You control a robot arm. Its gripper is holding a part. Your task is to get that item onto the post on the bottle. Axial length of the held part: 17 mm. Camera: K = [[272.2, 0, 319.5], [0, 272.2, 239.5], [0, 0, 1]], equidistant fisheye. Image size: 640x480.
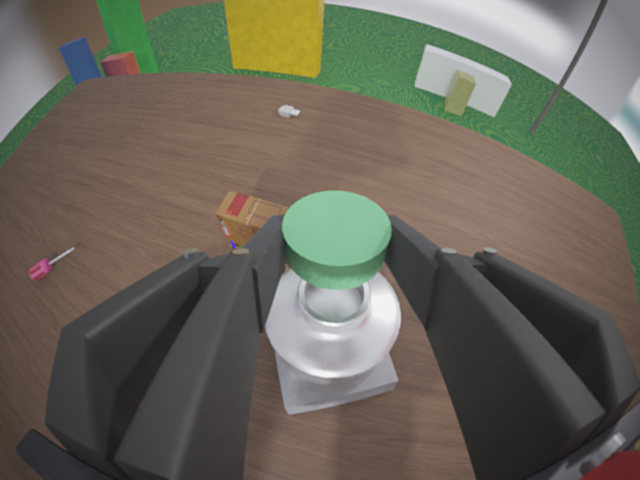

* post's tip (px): (334, 291)
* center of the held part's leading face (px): (335, 248)
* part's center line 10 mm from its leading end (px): (336, 233)
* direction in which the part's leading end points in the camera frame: [0.00, 0.69, 0.72]
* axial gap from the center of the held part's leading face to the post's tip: 37 mm
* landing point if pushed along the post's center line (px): (332, 288)
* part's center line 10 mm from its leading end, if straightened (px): (336, 234)

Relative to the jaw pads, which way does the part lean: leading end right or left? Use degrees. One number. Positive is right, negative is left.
-0.1

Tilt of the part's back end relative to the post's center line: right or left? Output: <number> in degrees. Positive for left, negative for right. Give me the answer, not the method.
0.2

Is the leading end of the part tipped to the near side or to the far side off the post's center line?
near side

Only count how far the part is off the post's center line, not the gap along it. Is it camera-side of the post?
No.

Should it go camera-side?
Yes.

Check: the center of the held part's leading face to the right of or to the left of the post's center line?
left

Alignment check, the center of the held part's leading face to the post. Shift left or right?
right
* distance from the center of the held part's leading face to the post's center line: 2 mm
